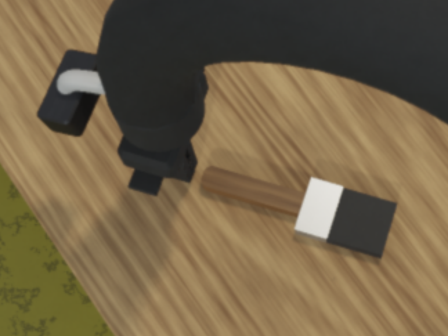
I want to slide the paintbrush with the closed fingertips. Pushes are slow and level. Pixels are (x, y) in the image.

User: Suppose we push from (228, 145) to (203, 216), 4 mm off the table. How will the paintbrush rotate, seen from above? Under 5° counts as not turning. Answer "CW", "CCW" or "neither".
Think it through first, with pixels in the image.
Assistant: In the image, it goes mostly down.
The center of mass is at (311, 208).
The push's line passes left of the center of mass.
Pushing down, left of the center of mass, turns it counterclockwise.
Answer: CCW
